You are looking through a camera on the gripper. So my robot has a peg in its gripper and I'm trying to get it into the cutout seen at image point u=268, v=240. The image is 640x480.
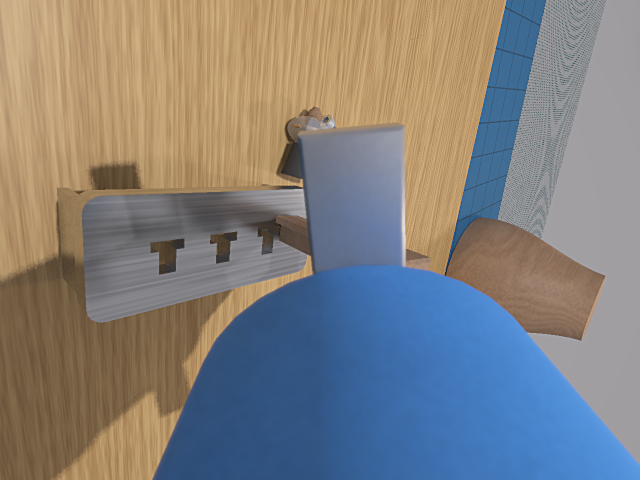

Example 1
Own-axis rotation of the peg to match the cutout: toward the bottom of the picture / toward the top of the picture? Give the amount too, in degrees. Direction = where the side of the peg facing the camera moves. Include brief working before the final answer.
Across its leading end, its midline runs from (284, 240) to (287, 215)
Matched to the cutout, that would run from (284, 240) to (286, 215)
So it's rolled about 2° toward the top of the picture
=> Down, 2°

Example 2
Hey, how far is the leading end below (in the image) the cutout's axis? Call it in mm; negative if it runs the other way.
-7.4

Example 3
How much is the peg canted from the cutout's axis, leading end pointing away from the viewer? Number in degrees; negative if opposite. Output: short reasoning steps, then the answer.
Leading end at (285, 228)
10 mm back along its center line: (300, 234)
If it were straight, that would be at (302, 234)
The difference has a component of 2.4 px toward the viewer
At about 1.71 px/mm, that's 2.4 / 1.71 = 1.4 mm
Its back end leans asin(1.4 / 10) = 8° that way, so its leading end points away from the viewer
=> 8

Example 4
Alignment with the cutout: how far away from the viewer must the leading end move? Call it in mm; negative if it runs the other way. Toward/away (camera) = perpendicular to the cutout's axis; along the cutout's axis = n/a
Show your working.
Leading end at (285, 228), cutout at (268, 240)
Gap along the axis ≈ 0.9 mm
Pushed straight in, it lands at (284, 227)
Its miss has a component of 9.8 px away from the viewer
Scale that way ≈ 1.78 px/mm
Offset = 9.8 / 1.78 = 5.5 mm
=> -5.5
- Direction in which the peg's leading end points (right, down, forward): [-0.63, -0.27, 0.73]
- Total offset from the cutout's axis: 9.2 mm
